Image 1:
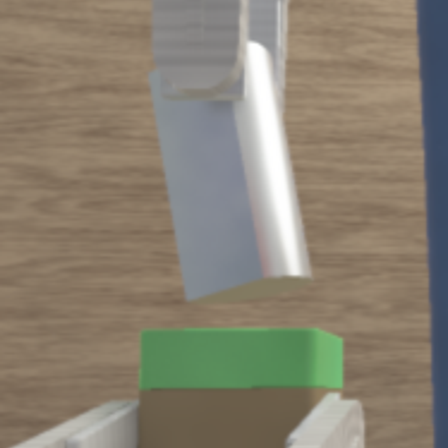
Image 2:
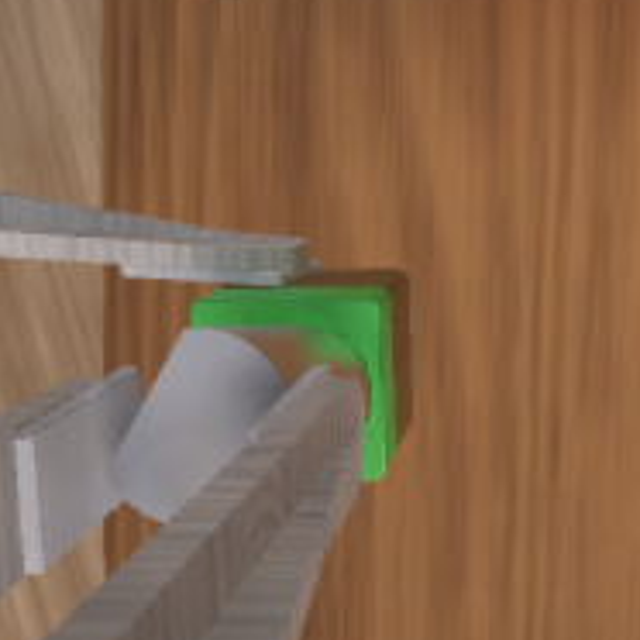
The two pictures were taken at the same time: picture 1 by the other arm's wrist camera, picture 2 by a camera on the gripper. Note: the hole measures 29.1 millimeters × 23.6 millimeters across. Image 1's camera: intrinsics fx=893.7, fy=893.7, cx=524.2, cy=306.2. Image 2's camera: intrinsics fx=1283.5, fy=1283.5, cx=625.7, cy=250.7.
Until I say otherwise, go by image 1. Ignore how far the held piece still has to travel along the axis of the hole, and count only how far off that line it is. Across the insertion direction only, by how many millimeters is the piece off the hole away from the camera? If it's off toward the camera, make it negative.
+3.4 mm
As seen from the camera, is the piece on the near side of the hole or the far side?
far
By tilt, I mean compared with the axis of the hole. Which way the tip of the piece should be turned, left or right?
It should be turned to the left.
